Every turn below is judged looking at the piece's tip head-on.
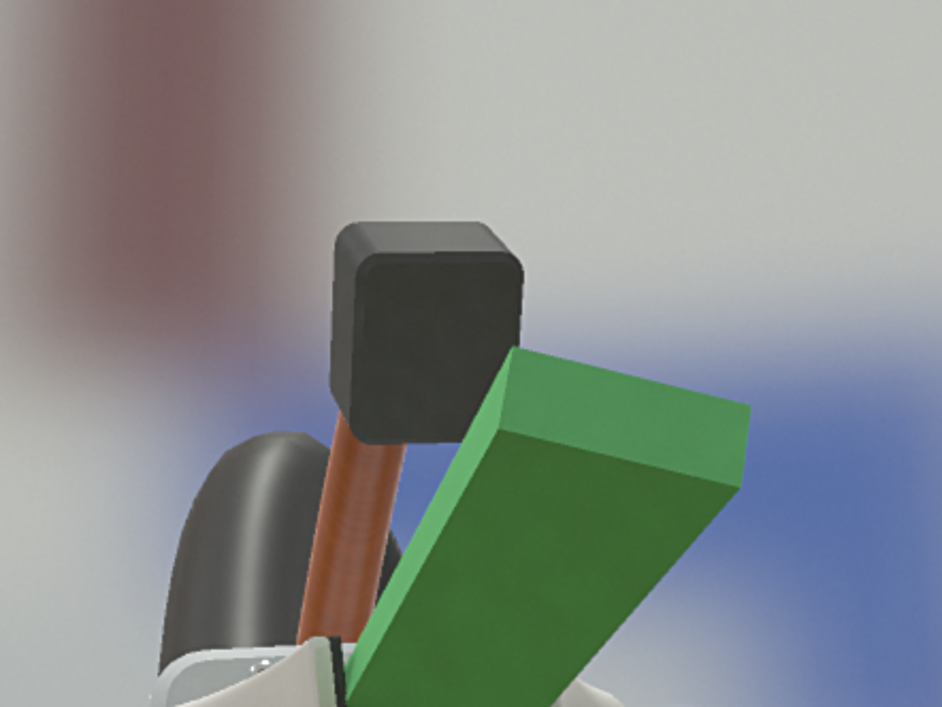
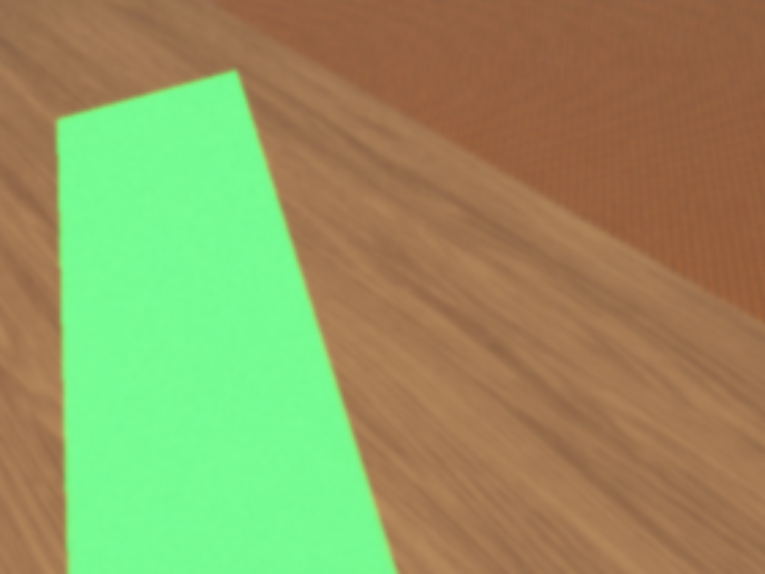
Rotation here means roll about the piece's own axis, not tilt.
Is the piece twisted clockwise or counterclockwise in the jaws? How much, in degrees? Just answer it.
clockwise, 17°
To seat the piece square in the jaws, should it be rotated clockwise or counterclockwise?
counterclockwise
